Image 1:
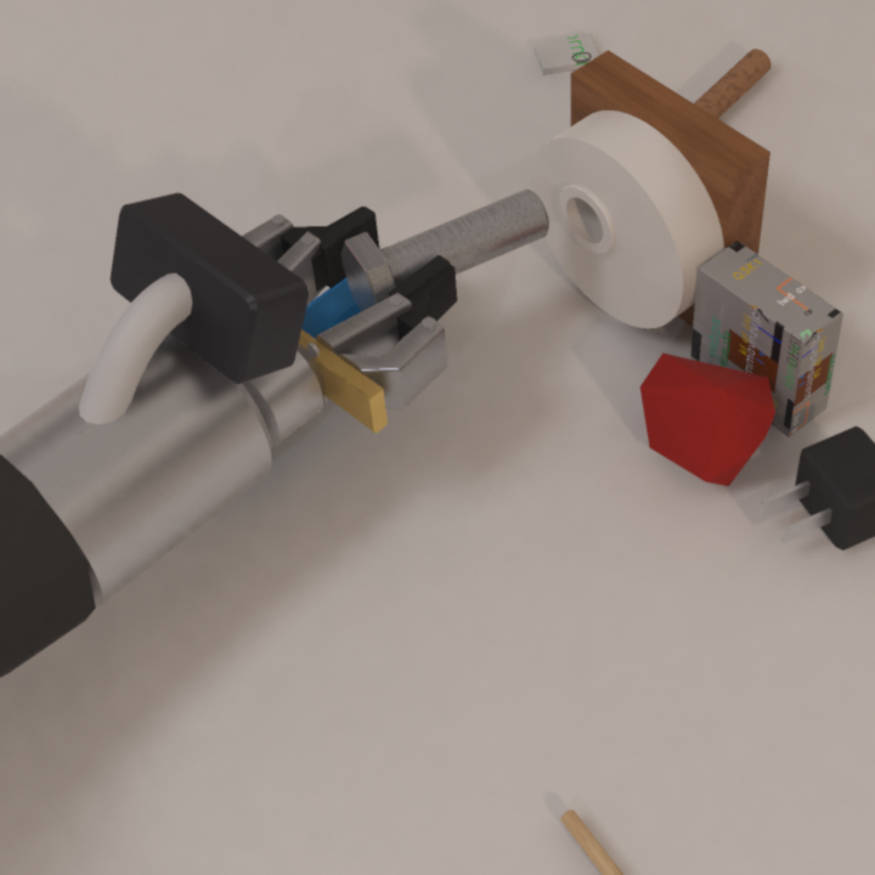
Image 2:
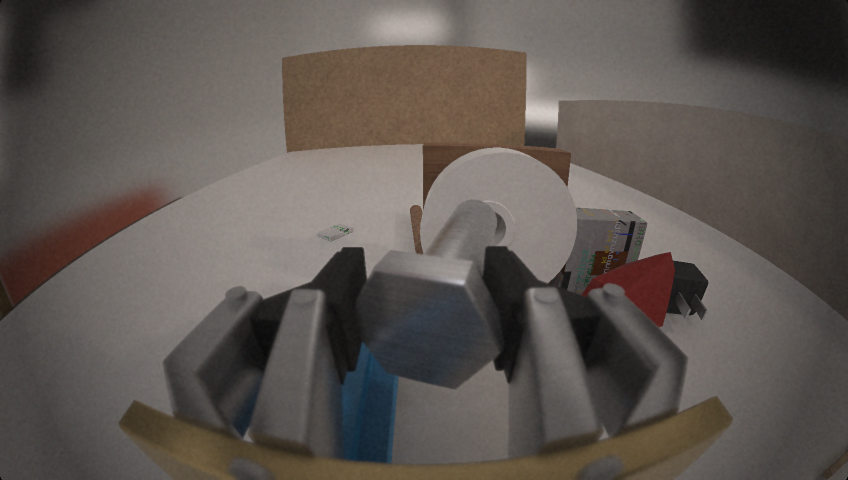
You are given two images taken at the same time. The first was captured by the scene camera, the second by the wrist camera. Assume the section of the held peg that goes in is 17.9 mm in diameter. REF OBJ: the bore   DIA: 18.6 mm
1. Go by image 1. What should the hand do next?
Swing the held peg's rear end 10 deg down in the image and 9 deg toward the camera, pivoting on its leading end. Shift the held peg 11.5 mm down in the image and 3.6 mm away from the camera. Then slide it straight in.
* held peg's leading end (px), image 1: [538, 211]
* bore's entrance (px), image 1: [584, 220]
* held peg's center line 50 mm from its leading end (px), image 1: [410, 265]
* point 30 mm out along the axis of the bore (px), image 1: [521, 263]
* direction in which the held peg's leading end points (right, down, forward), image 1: [0.89, -0.40, 0.24]
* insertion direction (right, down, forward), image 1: [0.76, -0.54, 0.38]
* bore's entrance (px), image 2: [486, 229]
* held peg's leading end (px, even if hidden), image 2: [474, 220]
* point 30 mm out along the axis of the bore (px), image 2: [495, 260]
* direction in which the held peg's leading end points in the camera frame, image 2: [0.31, -0.39, 0.87]
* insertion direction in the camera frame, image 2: [0.08, -0.40, 0.91]
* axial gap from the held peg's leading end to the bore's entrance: 15.5 mm
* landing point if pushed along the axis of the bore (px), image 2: [471, 208]
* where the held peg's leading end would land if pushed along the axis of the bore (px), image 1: [570, 190]
